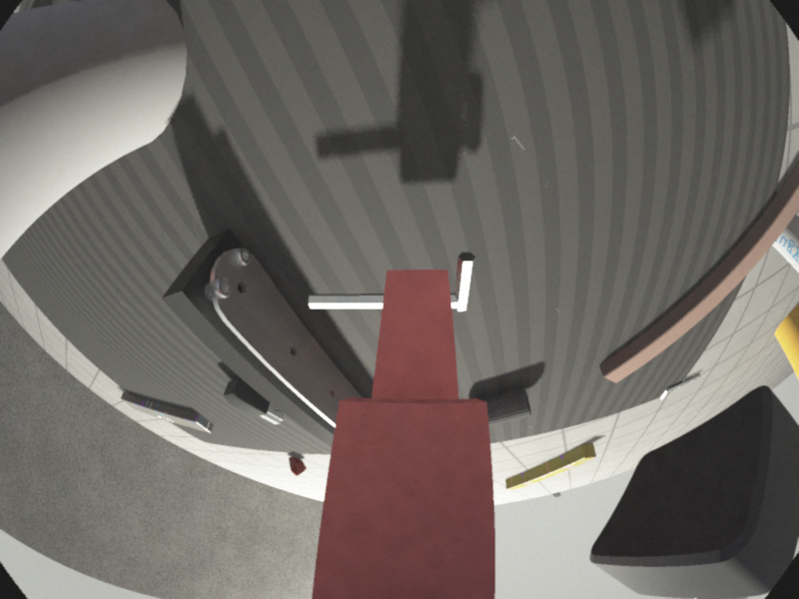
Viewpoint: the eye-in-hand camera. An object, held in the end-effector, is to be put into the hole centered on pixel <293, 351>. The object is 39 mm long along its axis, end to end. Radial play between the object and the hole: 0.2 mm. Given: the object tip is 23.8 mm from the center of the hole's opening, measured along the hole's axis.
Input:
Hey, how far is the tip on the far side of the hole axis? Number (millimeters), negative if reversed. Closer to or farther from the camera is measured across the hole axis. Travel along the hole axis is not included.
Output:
-23
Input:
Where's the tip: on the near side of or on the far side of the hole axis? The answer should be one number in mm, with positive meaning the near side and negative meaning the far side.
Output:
23
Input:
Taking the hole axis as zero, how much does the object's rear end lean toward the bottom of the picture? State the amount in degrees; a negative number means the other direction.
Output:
9.4
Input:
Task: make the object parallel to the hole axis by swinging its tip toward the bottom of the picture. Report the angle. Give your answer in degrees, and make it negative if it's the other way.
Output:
9.4
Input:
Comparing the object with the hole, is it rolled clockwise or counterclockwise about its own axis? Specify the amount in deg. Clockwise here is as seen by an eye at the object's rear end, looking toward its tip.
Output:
Unclear from this view: somewhere between 21.0° clockwise and 11.0° counterclockwise. A closer look or another angle would help.
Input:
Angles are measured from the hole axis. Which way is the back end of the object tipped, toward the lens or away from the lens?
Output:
Away from the lens
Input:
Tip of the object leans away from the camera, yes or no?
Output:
No
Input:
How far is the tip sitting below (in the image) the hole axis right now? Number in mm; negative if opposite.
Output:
-14
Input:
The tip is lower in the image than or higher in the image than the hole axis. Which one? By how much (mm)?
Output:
14 mm higher
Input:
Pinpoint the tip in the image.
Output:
[310, 301]
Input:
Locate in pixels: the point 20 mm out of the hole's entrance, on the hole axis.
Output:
[343, 345]
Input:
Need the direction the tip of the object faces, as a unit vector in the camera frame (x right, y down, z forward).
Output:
[-1.00, 0.01, 0.09]
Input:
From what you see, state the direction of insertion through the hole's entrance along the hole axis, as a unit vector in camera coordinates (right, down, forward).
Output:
[-0.96, 0.18, 0.23]
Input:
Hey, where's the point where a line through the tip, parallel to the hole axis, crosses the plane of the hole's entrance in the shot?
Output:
[243, 315]
